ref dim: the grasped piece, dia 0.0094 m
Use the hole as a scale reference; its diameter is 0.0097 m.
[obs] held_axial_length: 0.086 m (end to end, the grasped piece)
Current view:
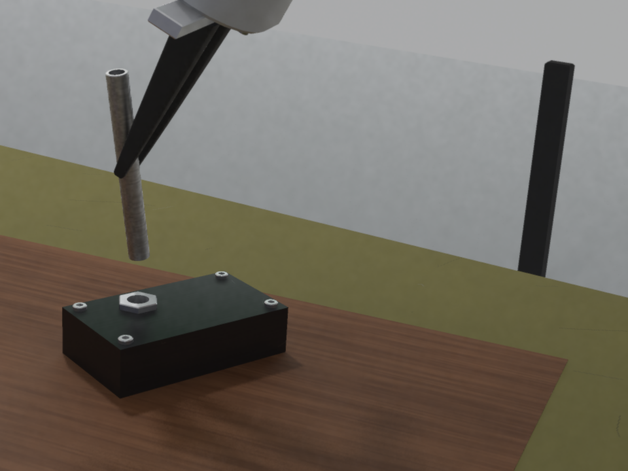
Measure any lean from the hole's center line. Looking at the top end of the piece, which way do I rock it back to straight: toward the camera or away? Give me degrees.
Away from the camera, 7°

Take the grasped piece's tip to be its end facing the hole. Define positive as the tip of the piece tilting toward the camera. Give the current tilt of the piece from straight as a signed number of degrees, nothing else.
-7

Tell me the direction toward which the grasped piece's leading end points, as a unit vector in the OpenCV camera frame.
[0.04, 0.89, 0.46]

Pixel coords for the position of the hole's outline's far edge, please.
(138, 295)

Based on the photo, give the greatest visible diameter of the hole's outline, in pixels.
22 px

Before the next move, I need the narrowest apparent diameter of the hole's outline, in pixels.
9 px

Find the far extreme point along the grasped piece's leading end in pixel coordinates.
(139, 251)

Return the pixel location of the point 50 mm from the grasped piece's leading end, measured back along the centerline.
(126, 152)

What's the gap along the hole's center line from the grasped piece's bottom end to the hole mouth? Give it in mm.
13.4 mm

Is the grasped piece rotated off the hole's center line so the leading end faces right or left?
Right

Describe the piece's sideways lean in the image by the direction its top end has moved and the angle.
Left, 7°

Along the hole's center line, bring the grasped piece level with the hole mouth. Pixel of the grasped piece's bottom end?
(138, 283)

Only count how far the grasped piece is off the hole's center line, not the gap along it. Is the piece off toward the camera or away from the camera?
away from the camera

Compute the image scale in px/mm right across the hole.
2.3

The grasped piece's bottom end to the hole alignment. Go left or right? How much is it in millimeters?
Left, 0.3 mm

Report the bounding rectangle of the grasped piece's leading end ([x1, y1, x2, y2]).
[128, 251, 149, 261]

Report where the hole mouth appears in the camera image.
(138, 299)

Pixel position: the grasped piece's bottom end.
(139, 256)
